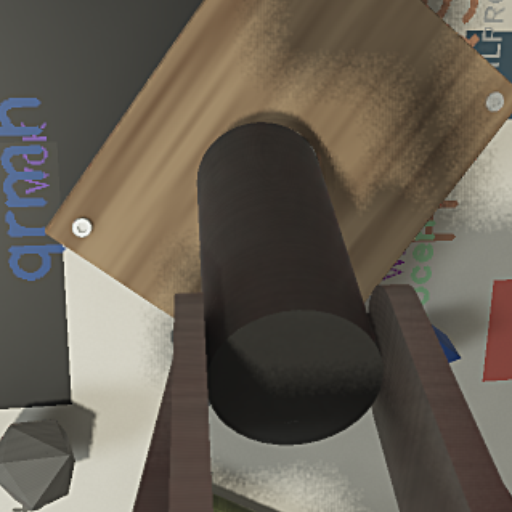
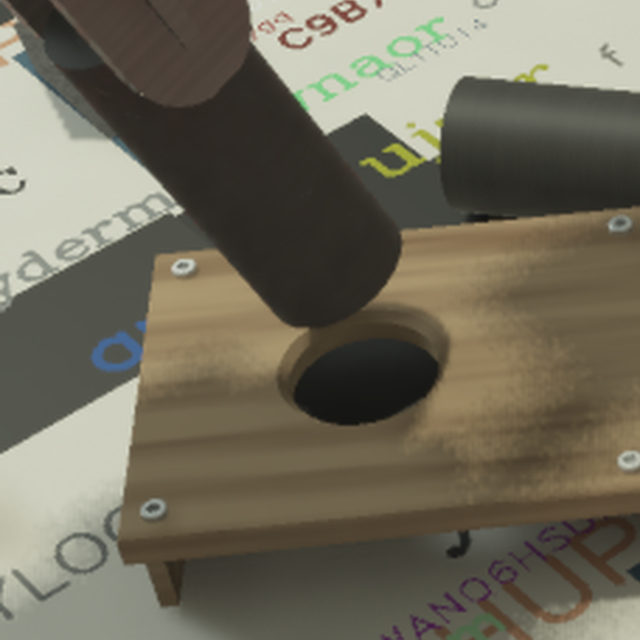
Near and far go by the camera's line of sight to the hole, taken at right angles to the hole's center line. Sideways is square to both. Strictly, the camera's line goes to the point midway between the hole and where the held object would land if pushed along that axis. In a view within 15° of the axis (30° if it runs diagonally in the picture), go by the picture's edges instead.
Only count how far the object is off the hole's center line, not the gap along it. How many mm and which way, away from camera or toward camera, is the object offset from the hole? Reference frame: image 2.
7.3 mm away from the camera.
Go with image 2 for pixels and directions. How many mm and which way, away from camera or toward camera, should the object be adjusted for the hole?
7.3 mm toward the camera.
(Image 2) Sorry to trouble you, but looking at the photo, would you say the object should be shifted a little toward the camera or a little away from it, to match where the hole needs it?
toward
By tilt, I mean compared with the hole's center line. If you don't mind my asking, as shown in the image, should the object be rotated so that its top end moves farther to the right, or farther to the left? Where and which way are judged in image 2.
Its top end should move 20° farther to the right.
